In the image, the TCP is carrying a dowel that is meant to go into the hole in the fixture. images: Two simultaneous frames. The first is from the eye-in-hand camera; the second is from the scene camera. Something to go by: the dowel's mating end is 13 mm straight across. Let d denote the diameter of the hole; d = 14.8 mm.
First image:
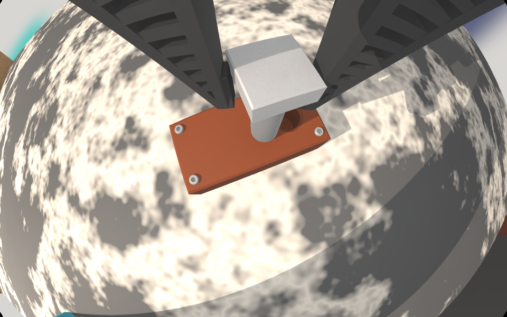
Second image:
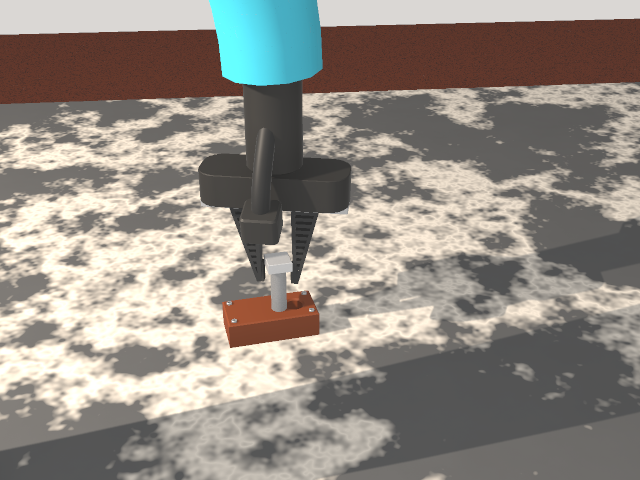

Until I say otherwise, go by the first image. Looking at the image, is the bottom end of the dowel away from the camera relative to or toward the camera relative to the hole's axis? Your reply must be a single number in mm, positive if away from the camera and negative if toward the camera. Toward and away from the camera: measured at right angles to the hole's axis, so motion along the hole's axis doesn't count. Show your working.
The first image: tip at (264, 129), hole at (286, 115)
The second image: tip at (279, 307), hole at (294, 303)
Let g be the gap along the axis, d the offset away from the first image's camera, and s the offset to the right in the first image
s ≈ -8.7 mm
In the first image it looks -10.4 mm out along the axis: 0.44 g + 0.89 d + 0.09 s = -10.4
In the second image it looks -3.0 mm out along the axis: 0.83 g + 0.49 d - 0.25 s = -3.0
Solving: g = 0.2 mm, d = -10.9 mm
Answer: -10.9
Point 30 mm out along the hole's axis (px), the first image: (300, 82)
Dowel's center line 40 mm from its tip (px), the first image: (272, 82)
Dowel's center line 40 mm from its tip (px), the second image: (278, 267)
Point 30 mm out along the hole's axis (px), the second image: (293, 273)
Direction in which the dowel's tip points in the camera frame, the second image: [0.00, 0.88, 0.48]
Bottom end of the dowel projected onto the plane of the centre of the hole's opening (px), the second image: (279, 307)
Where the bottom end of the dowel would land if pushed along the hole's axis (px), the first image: (264, 129)
